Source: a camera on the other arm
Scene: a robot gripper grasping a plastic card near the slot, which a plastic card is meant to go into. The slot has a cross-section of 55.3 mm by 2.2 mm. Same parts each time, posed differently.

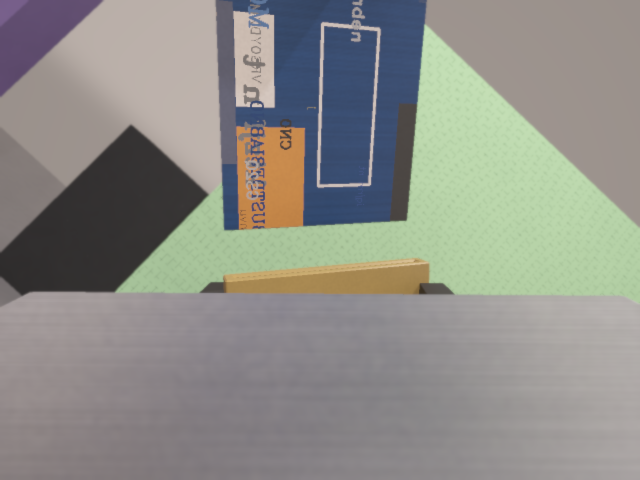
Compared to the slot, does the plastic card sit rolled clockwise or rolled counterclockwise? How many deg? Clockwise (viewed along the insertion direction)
0°
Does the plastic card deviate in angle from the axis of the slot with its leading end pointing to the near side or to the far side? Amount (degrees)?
far side, 9°
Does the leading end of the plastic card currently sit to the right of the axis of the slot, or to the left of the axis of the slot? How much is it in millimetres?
left, 2.6 mm
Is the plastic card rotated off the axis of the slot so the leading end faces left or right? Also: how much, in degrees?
left, 3°

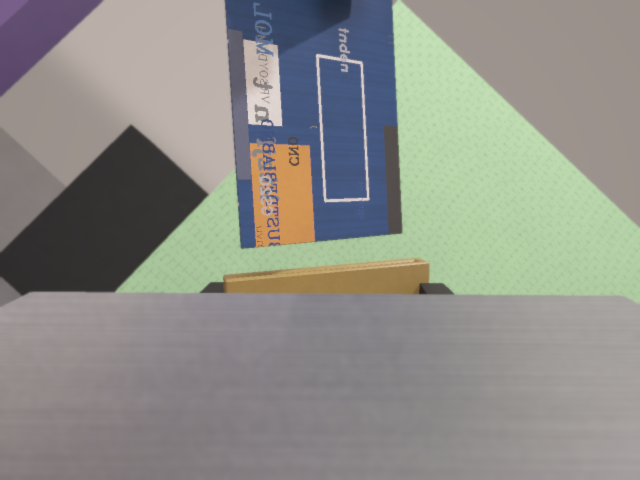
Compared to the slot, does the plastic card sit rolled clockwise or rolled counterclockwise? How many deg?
counterclockwise, 14°
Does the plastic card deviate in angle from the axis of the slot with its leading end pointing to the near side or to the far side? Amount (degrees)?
near side, 5°
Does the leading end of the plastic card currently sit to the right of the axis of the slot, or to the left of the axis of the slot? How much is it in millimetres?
0.0 mm
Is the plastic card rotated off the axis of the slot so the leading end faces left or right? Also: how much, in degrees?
right, 2°

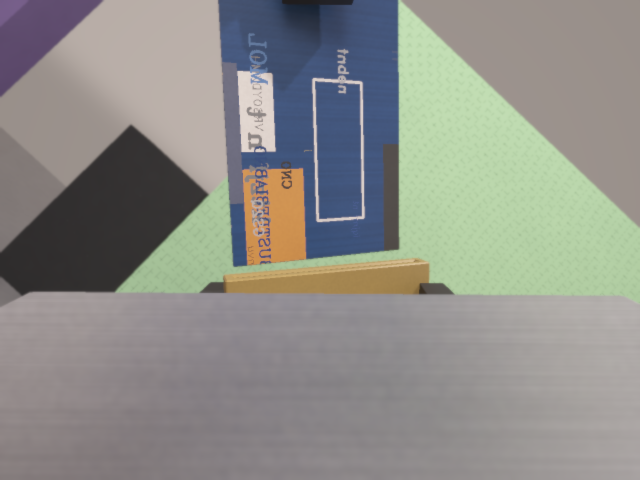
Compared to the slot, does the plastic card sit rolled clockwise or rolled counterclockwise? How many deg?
counterclockwise, 5°
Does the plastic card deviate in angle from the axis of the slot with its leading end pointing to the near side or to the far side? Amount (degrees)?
0°
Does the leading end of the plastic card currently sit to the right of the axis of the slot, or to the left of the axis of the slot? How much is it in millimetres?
left, 2.5 mm
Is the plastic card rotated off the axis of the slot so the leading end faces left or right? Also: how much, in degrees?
0°

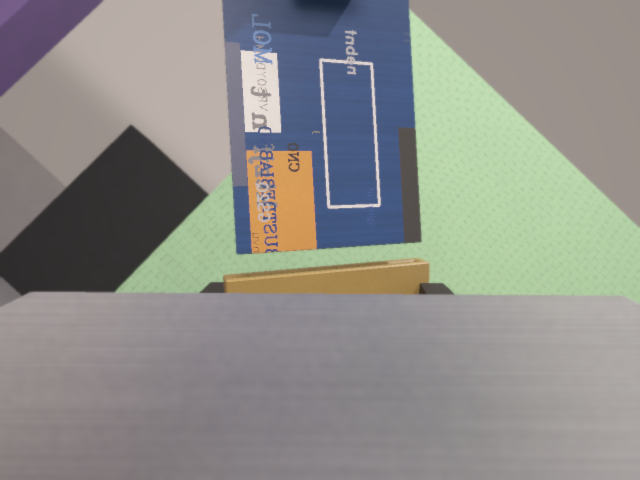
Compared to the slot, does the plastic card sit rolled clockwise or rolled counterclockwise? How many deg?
0°
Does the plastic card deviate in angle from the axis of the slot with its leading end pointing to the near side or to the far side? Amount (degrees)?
near side, 8°
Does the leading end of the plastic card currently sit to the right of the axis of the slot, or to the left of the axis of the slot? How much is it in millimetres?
right, 1.2 mm
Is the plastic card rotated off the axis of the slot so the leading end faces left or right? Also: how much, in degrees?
right, 2°

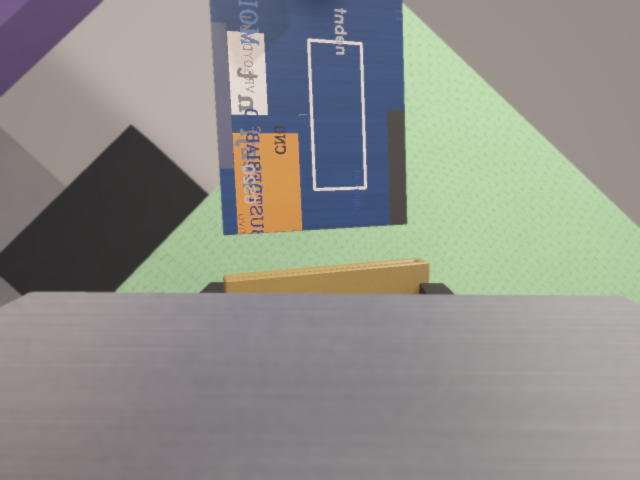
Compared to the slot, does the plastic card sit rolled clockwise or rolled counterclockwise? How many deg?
clockwise, 2°
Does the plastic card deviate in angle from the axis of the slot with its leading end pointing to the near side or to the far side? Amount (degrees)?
near side, 3°
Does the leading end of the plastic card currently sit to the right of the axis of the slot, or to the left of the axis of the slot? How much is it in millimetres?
left, 2.8 mm
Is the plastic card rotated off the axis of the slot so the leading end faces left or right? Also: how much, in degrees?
right, 1°

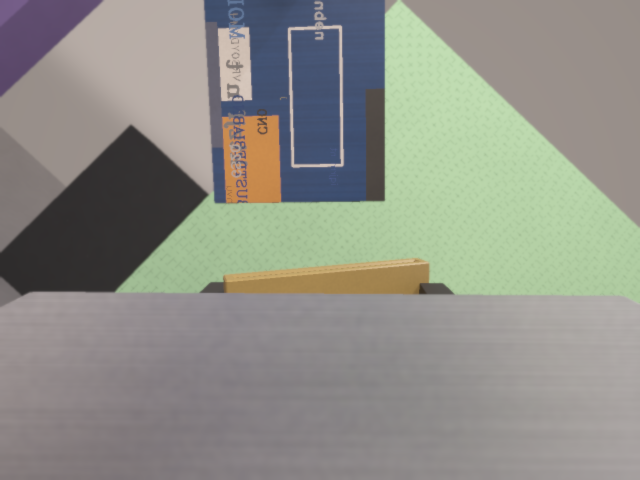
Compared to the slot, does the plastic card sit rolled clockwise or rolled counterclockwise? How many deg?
clockwise, 22°
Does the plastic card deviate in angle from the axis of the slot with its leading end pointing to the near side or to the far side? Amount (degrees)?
0°
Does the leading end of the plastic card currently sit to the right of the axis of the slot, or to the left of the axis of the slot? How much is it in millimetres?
left, 9.4 mm
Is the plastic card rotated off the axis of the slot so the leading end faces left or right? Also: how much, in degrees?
0°
